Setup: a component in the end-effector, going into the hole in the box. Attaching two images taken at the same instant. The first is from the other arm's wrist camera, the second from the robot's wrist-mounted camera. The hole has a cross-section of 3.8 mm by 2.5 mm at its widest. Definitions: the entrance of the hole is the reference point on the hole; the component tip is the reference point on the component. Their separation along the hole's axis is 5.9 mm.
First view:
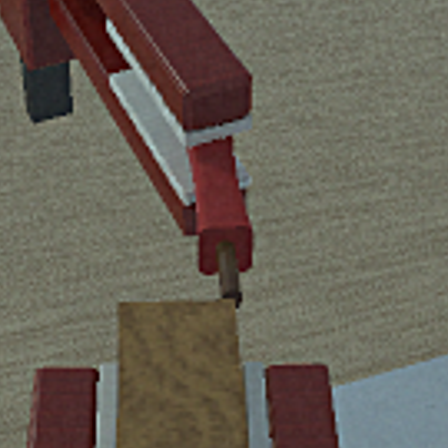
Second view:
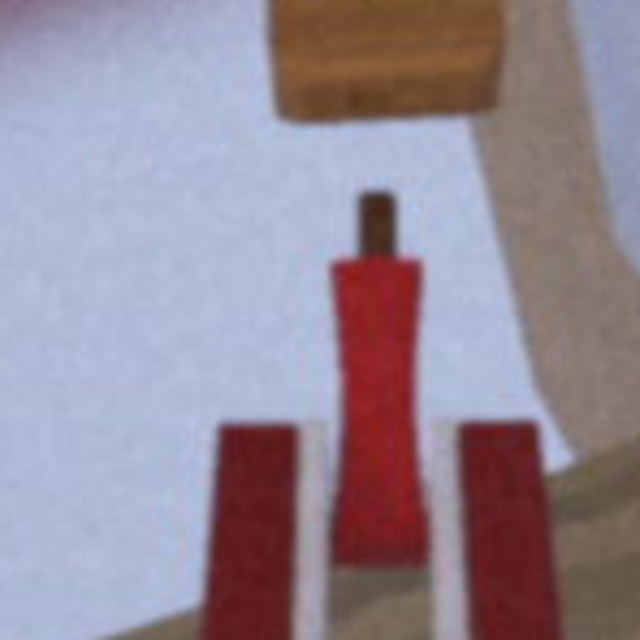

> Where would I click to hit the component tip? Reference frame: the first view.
(232, 300)
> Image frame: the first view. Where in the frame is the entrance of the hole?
(177, 338)
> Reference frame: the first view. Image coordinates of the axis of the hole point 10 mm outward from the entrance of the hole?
(174, 276)
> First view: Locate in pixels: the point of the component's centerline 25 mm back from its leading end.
(212, 157)
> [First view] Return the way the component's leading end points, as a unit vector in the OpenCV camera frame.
[0.09, 0.66, -0.74]
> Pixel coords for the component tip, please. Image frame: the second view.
(376, 197)
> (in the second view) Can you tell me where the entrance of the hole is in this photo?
(369, 101)
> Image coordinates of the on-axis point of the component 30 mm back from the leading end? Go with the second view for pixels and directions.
(379, 523)
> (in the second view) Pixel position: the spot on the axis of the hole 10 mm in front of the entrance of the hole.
(377, 202)
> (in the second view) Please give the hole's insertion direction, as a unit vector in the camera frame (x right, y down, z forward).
[-0.08, -0.87, 0.49]
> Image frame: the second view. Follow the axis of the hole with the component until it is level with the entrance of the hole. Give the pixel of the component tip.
(372, 139)
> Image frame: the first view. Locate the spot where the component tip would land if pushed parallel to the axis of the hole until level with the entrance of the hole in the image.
(235, 338)
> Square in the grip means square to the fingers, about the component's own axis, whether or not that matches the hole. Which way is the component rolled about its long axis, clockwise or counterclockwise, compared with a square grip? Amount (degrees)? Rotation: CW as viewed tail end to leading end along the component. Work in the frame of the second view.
0°
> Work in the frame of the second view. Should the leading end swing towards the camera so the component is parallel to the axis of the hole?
yes
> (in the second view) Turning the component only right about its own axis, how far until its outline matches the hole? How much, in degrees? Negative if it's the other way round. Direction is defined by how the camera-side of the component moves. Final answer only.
0
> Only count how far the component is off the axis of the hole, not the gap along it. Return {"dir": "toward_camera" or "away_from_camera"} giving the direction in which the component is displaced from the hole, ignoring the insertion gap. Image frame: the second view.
{"dir": "away_from_camera"}
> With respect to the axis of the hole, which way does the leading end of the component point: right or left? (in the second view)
right
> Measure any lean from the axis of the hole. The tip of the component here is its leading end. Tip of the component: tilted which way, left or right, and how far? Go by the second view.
3° to the right
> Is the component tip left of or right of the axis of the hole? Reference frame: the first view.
right
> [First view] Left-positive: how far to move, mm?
6 mm
